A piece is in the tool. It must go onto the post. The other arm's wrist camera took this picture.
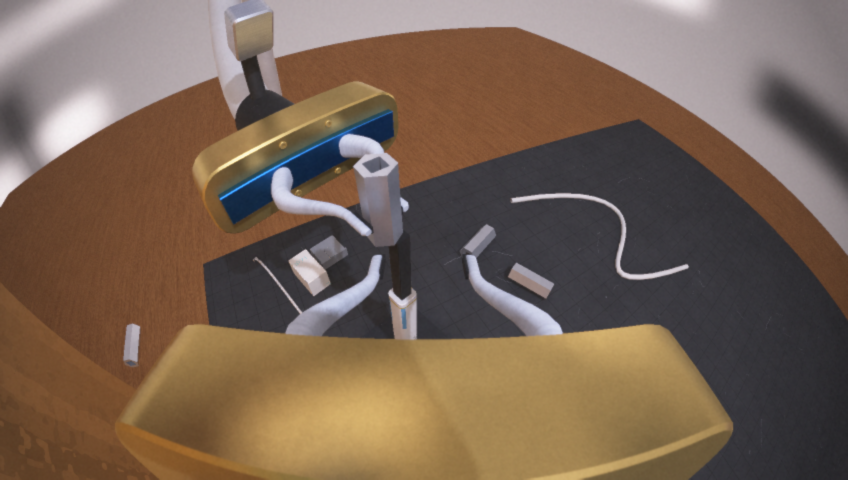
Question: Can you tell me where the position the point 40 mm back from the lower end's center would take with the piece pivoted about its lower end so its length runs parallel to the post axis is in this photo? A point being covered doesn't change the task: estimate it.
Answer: (378, 176)

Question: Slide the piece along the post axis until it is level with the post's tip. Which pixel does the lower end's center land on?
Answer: (384, 236)

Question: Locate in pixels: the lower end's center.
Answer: (384, 234)

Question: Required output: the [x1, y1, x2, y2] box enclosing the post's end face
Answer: [386, 226, 410, 244]

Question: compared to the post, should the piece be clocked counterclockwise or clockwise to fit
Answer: counterclockwise

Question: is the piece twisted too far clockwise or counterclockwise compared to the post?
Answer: clockwise

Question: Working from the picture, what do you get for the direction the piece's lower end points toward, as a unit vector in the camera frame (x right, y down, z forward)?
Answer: [0.00, 0.66, 0.75]

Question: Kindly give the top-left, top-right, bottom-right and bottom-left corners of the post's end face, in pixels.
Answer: (386, 234), (399, 226), (410, 235), (397, 244)

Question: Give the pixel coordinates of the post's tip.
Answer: (398, 235)
